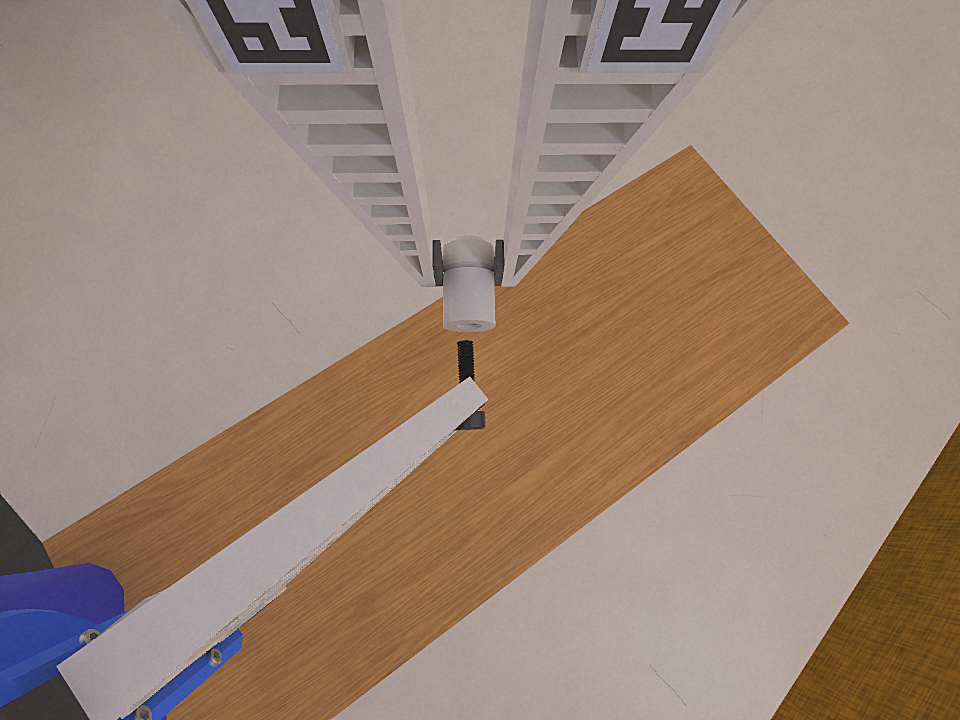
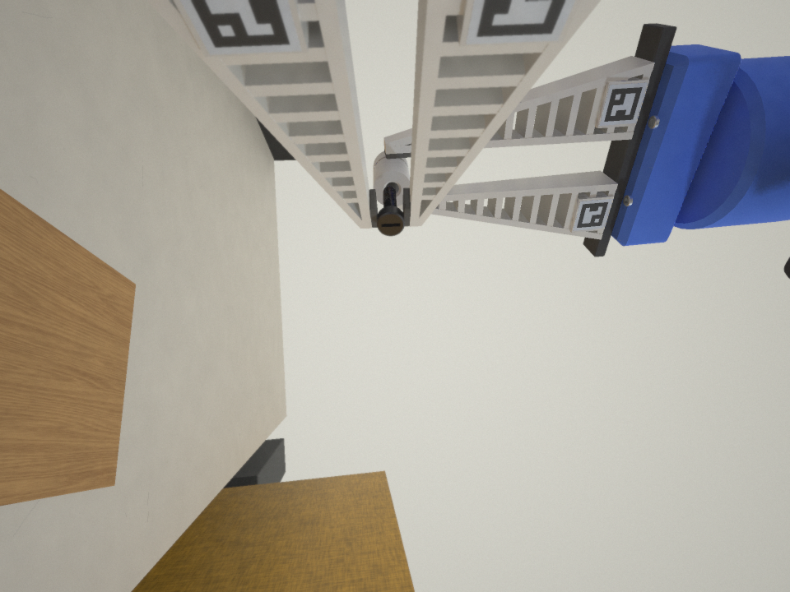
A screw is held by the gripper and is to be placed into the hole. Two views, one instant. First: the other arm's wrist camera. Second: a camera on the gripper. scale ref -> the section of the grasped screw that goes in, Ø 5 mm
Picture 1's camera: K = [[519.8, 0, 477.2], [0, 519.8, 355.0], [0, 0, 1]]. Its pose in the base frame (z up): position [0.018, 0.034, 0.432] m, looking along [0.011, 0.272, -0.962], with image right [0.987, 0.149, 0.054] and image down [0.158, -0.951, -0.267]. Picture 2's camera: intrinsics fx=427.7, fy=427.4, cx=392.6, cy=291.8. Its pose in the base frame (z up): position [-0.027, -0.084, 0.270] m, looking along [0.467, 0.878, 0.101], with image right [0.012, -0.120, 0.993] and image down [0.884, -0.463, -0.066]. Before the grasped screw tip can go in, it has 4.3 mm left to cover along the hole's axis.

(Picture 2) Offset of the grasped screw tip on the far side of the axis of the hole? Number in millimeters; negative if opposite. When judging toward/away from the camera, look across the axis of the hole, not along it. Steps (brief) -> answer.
Picture 2: leading end at [389, 191], hole at [392, 189]
Picture 1: leading end at [465, 341], hole at [469, 326]
Let g be the gap along the axis, d the offset away from picture 2's camera, and s the offset to the right in picture 2
s ≈ -1.1 mm
In picture 2 it looks 0.6 mm out along the axis: 0.41 g + 0.91 d + 0.01 s = 0.6
In picture 1 it looks 4.5 mm out along the axis: 0.97 g - 0.01 d - 0.24 s = 4.5
Solving: g = 4.4 mm, d = -1.3 mm
Answer: -1.3
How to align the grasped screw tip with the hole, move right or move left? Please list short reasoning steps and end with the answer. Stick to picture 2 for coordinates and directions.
Leading end at [389, 191], hole at [392, 189]
Gap along the axis ≈ 4.3 mm
Pushed straight in, it lands at [389, 186]
Its miss has a component of 2.9 px left
Scale that way ≈ 2.54 px/mm
Offset = 2.9 / 2.54 = 1.1 mm
Answer: right
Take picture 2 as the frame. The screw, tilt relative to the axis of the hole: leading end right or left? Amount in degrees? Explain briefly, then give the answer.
Leading end at [389, 191]
20 mm back along its center line: [390, 217]
If it were straight, that would be at [390, 215]
The difference has a component of 0.5 px left
At about 2.87 px/mm, that's 0.5 / 2.87 = 0.2 mm
Its rear end leans asin(0.2 / 20) = 1° that way, so its leading end points right
Answer: 1° right
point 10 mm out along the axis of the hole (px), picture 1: [469, 360]
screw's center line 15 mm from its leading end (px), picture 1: [467, 393]
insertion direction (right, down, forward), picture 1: [-0.01, -0.98, 0.18]
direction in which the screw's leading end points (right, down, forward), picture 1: [-0.05, -0.98, 0.17]
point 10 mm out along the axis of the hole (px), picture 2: [393, 200]
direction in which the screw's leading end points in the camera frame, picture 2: [-0.02, -0.63, 0.77]
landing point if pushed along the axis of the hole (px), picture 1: [465, 327]
